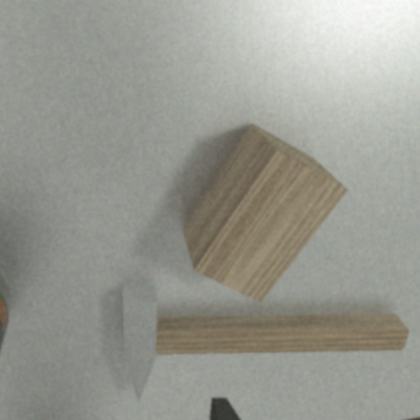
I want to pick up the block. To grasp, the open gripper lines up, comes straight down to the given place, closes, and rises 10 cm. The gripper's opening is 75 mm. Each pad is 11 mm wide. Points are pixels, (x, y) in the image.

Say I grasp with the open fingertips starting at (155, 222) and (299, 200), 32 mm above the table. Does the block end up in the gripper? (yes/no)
no
